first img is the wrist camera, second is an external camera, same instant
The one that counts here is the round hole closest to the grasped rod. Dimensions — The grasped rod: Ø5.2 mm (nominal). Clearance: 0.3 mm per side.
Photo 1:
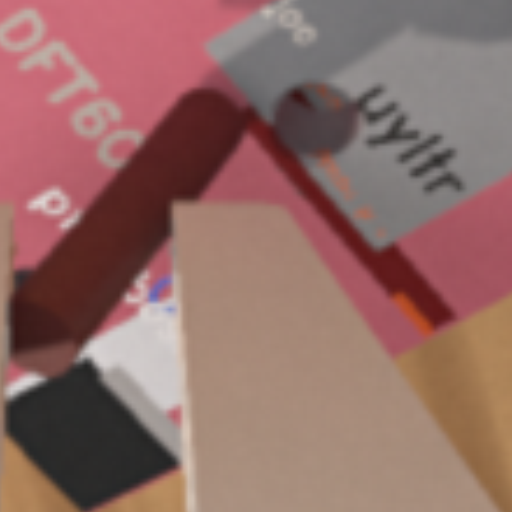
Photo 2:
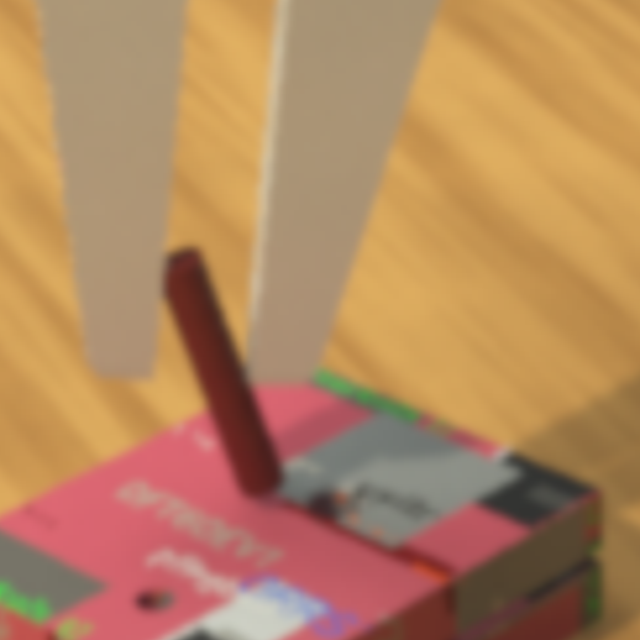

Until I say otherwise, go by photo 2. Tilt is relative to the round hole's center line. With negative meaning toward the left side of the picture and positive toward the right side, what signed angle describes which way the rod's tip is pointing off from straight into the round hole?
+16°
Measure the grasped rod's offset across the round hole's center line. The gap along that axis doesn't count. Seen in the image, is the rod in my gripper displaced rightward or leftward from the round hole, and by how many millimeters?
Leftward, 7.2 mm
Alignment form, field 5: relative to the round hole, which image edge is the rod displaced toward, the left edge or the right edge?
Left edge
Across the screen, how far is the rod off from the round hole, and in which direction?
7.2 mm to the left
